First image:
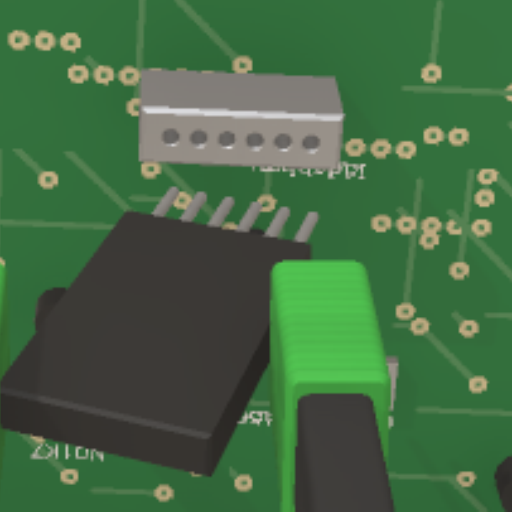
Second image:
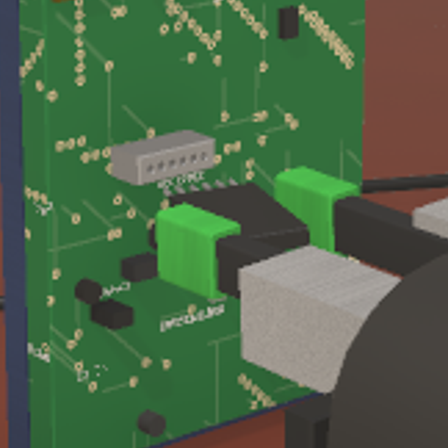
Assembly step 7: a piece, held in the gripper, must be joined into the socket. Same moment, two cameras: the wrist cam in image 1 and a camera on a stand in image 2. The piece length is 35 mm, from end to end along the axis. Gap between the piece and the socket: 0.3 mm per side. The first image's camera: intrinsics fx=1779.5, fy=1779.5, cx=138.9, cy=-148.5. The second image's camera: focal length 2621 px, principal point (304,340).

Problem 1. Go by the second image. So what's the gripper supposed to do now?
Tilt the piece's tail end 9 degrees up in the image and 18 degrees away from the camera, pivoting on its tip. Turn it 3 degrees clockwise, as seen from its tail end. Shift the piece 3 mm up in the image and 1 mm towards the camera. Then slide it straight in.
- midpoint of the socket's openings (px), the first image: (240,140)
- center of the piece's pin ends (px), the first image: (242,203)
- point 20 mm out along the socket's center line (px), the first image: (254,260)
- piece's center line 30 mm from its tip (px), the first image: (123,395)
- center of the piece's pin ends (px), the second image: (197,186)
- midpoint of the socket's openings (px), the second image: (177,162)
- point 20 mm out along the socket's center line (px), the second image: (248,187)
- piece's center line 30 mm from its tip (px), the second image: (256,235)
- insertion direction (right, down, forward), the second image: [-0.67, -0.27, 0.69]
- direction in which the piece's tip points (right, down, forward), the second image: [-0.37, -0.34, 0.86]
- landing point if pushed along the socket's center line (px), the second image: (178,178)
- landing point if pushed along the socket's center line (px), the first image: (239,171)
